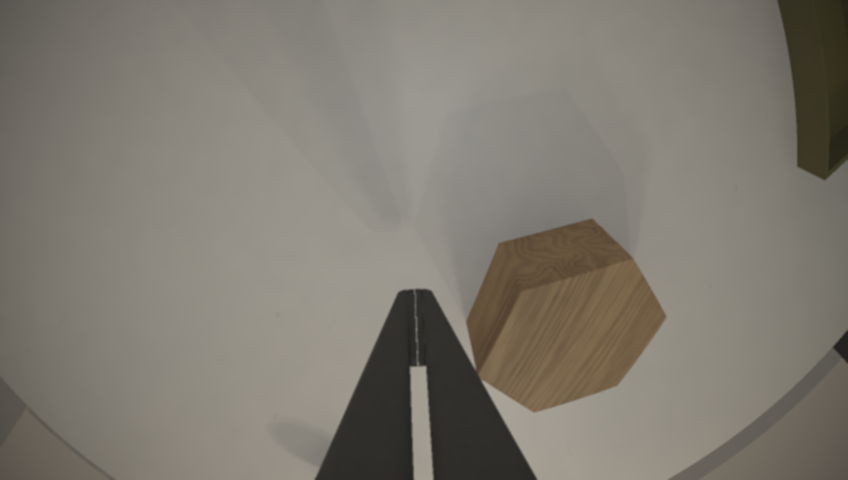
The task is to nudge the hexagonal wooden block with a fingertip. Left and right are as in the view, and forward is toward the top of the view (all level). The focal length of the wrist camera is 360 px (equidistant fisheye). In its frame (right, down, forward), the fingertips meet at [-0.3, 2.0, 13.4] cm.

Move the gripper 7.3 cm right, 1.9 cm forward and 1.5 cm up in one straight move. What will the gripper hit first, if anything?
The hexagonal wooden block

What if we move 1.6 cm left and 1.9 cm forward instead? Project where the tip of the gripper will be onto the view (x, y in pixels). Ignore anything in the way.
[369, 248]

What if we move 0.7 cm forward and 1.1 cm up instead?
[415, 296]
